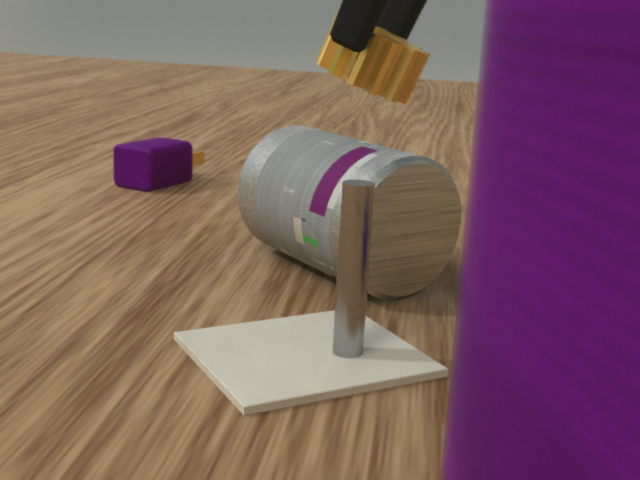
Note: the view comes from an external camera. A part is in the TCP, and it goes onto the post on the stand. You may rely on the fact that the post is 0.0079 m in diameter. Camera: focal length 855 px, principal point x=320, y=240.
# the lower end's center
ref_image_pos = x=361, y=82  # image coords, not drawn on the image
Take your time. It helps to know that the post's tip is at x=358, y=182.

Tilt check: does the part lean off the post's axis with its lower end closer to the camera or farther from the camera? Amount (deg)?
farther, 4 deg
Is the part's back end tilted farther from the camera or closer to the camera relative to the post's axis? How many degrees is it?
closer, 4 deg
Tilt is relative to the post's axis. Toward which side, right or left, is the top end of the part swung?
right
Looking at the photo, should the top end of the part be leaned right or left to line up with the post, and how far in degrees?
Left, 21°
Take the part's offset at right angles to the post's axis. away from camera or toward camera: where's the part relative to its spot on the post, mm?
toward camera, 3.3 mm
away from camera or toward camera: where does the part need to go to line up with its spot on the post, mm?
away from camera, 3.3 mm
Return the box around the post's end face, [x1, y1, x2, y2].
[342, 179, 374, 186]
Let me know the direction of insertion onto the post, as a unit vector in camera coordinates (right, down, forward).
[-0.05, 0.96, 0.26]
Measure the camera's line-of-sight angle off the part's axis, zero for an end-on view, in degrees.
82 deg
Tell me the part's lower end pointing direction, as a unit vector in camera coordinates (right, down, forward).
[-0.40, 0.86, 0.32]
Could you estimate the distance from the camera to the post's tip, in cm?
20.9 cm
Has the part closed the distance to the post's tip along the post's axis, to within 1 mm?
no
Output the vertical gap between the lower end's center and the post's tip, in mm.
24.5 mm
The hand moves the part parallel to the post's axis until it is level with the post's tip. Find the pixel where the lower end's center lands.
x=355, y=185
